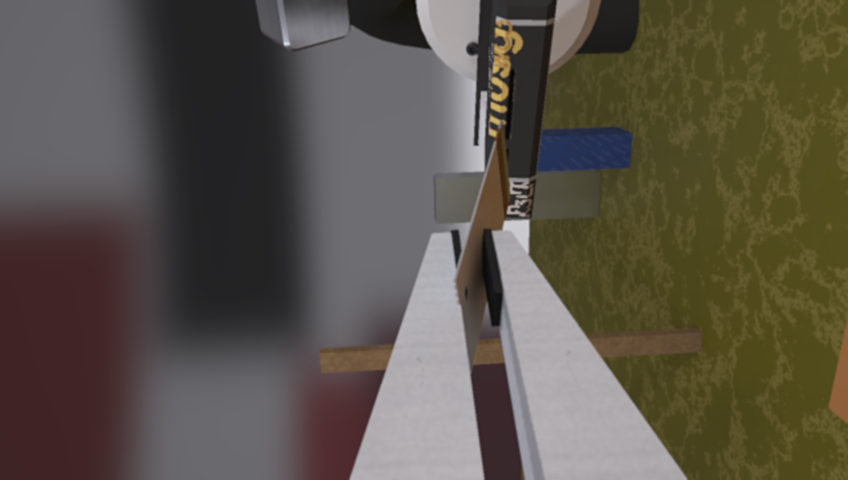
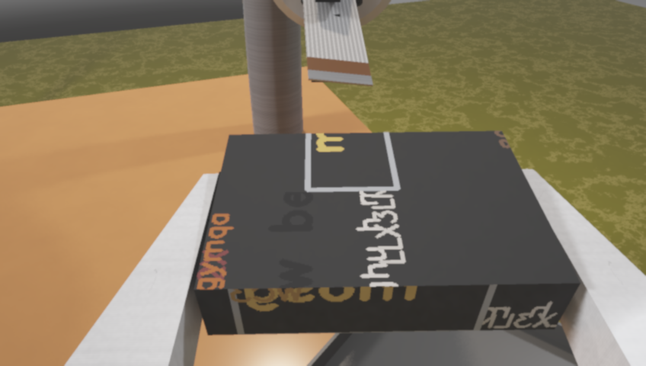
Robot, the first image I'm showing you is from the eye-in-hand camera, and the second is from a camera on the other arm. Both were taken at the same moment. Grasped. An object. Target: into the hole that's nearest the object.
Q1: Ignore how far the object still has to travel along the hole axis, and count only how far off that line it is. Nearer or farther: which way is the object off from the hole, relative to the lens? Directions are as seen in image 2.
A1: Nearer
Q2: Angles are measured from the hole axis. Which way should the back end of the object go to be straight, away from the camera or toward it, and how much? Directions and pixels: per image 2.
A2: Away from the camera, 9 degrees.
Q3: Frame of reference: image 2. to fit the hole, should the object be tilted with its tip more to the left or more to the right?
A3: left
